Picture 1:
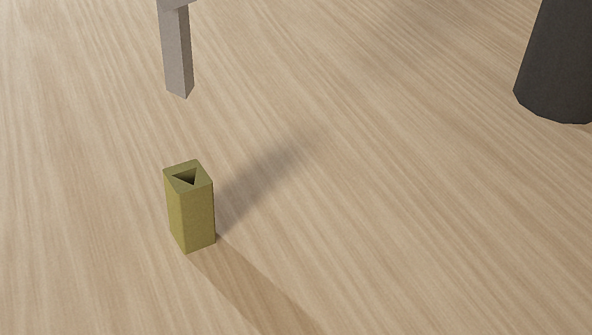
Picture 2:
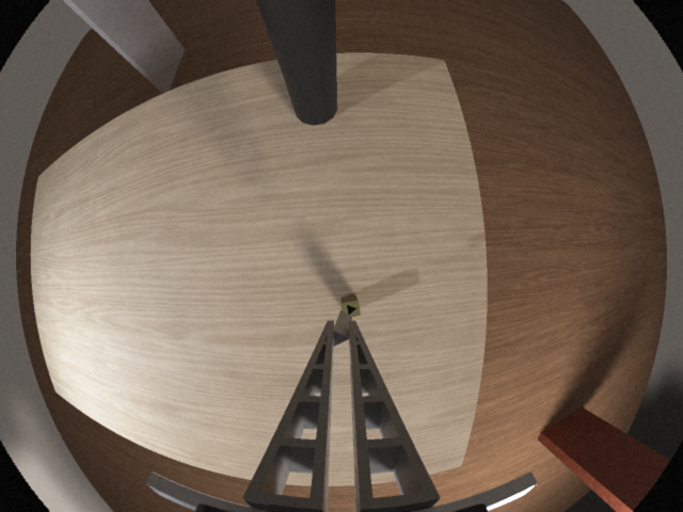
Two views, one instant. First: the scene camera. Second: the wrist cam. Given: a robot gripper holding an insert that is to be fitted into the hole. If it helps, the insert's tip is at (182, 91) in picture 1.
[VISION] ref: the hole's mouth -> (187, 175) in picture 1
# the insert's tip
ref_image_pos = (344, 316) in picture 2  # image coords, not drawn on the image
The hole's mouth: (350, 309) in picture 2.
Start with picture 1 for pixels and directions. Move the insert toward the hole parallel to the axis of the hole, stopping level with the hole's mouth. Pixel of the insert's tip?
(188, 165)
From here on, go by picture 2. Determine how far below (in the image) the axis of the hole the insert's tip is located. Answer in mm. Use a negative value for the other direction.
-2.1
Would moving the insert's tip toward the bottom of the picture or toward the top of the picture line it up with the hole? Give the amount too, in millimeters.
down, 2.1 mm
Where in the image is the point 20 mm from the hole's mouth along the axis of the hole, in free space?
(351, 314)
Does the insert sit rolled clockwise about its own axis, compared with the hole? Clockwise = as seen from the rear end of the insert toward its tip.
yes
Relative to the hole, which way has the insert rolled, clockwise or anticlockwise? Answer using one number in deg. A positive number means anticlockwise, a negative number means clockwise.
-10
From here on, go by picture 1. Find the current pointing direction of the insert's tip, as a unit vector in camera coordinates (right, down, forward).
[-0.03, 0.80, 0.59]
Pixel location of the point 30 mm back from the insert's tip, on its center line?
(174, 13)
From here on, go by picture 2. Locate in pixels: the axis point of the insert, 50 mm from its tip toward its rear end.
(339, 334)
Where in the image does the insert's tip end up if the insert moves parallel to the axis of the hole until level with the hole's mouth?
(344, 307)
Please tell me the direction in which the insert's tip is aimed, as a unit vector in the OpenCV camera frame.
[0.08, 0.02, 1.00]
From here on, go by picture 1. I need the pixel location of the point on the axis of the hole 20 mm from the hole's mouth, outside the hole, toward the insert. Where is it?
(183, 136)
